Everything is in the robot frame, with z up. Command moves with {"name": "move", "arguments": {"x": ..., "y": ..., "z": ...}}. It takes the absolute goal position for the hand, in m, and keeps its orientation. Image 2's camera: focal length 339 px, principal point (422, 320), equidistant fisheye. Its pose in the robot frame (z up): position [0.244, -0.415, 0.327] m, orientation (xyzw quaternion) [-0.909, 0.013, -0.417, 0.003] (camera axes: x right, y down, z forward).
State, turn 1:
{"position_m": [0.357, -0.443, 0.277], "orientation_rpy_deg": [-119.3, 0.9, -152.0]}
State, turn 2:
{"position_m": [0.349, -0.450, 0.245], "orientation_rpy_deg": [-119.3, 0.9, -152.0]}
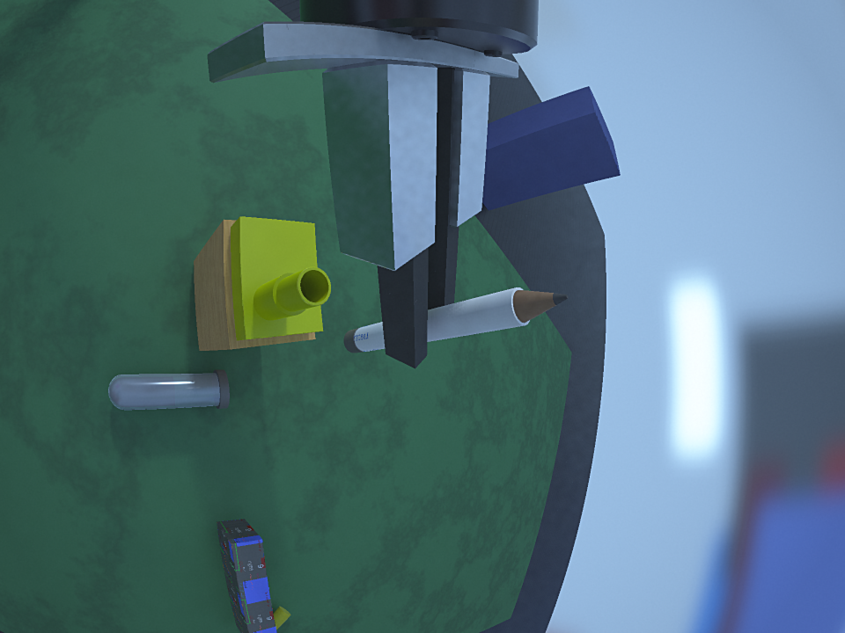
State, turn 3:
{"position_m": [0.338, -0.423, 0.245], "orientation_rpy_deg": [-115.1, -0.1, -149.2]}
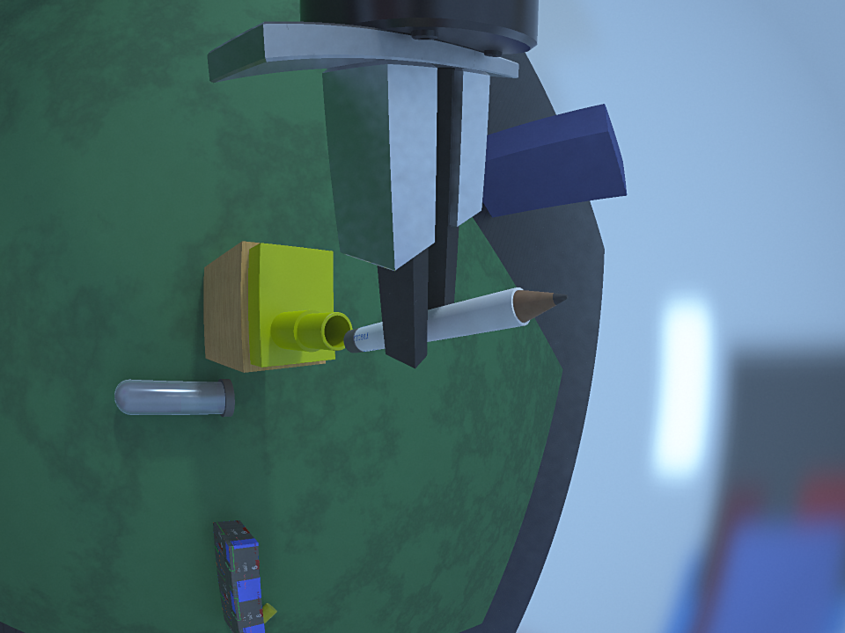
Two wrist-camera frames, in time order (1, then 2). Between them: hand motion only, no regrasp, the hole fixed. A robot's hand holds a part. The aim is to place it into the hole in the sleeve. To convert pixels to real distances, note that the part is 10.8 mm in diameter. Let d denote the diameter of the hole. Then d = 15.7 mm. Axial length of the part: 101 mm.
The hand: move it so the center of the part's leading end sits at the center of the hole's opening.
{"name": "move", "arguments": {"x": 0.338, "y": -0.418, "z": 0.233}}

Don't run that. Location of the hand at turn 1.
[0.357, -0.443, 0.277]
